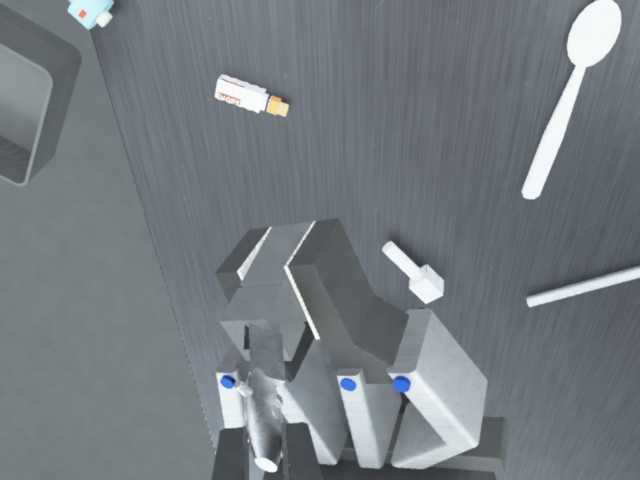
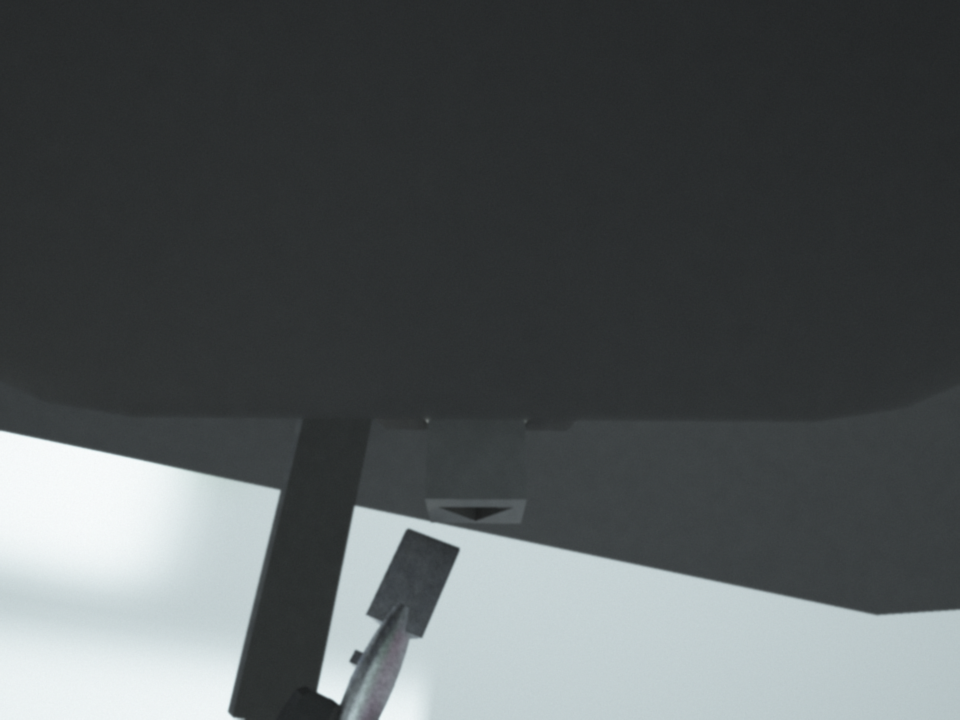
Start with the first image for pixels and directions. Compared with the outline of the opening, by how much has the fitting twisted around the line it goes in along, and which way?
Anticlockwise, 5°.
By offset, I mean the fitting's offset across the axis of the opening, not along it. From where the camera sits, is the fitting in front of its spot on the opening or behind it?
in front
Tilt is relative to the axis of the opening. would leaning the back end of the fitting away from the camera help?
yes
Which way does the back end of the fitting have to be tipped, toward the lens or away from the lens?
Away from the lens
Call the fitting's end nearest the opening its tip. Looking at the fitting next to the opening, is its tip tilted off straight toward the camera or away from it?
Its tip is tilted off away from the camera.
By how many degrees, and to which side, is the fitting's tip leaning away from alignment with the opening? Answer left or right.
21 degrees, left
